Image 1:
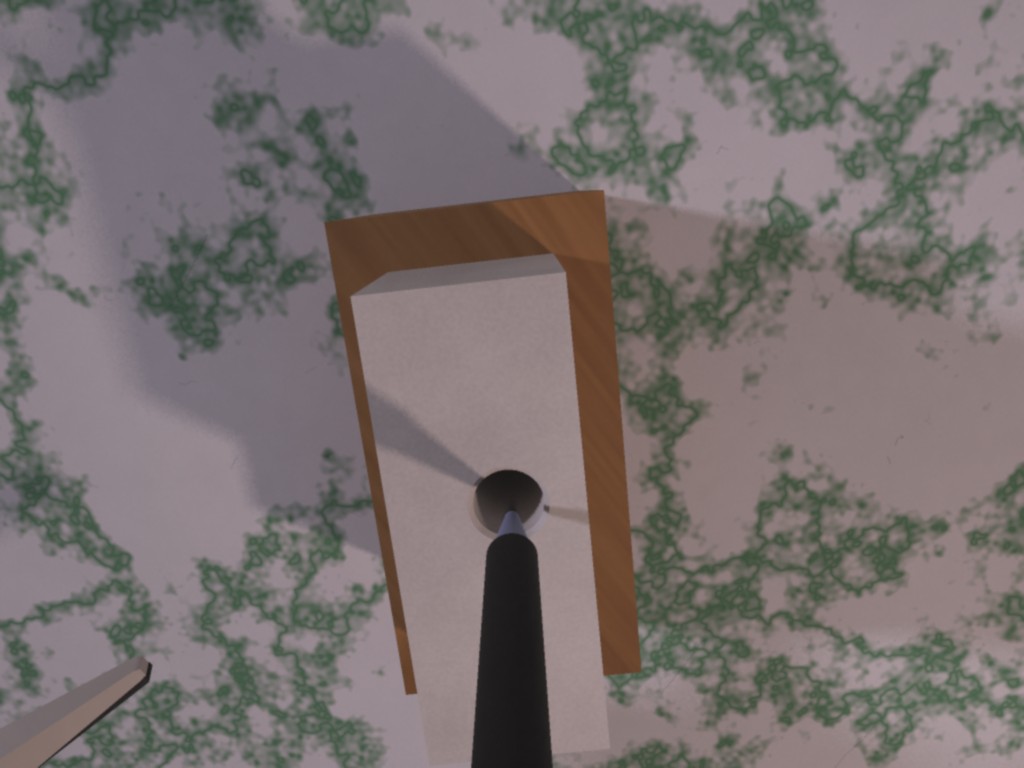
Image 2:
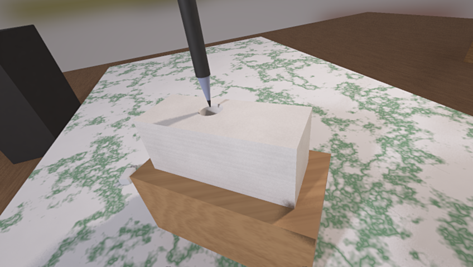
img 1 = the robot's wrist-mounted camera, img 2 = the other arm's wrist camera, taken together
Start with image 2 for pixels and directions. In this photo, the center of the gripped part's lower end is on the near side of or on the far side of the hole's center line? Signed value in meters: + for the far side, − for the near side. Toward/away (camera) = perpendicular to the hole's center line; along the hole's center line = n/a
0.0007

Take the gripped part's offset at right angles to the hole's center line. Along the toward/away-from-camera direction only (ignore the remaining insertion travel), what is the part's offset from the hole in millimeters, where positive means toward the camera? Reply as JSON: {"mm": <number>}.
{"mm": -0.7}
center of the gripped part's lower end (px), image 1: [511, 506]
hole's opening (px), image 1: [508, 505]
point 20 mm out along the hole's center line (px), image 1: [508, 554]
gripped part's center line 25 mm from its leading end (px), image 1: [511, 571]
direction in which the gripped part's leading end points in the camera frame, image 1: [0.00, -0.25, 0.97]
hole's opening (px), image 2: [210, 109]
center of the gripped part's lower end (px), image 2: [210, 106]
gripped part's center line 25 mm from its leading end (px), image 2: [201, 67]
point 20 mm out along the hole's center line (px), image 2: [203, 78]
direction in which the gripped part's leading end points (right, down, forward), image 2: [0.13, 0.82, 0.56]
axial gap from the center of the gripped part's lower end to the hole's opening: 0.0014 m
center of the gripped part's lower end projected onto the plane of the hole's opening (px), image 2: [210, 108]
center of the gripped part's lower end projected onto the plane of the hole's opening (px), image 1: [511, 503]
